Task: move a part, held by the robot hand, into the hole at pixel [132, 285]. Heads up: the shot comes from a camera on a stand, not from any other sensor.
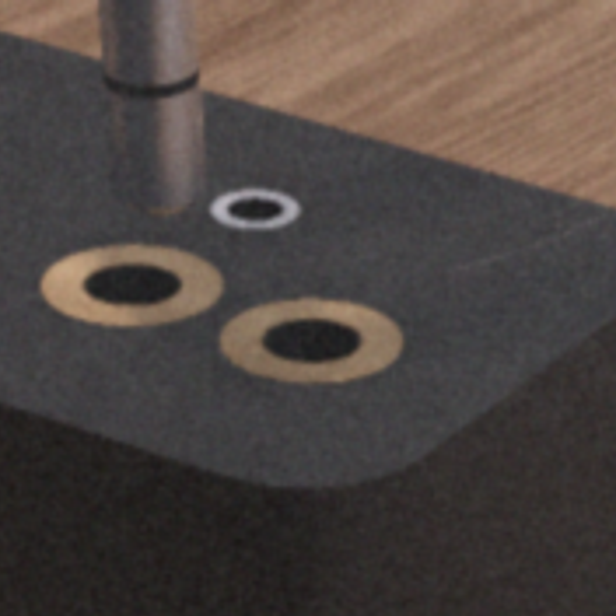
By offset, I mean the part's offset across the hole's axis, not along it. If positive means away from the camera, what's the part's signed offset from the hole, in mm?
-5 mm
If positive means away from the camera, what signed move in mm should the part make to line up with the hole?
+5 mm
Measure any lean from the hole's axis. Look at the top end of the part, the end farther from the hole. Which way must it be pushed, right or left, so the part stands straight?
Right
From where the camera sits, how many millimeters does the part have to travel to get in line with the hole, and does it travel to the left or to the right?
2 mm, to the left
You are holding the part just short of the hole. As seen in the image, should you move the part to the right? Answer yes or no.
No
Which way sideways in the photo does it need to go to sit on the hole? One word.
left
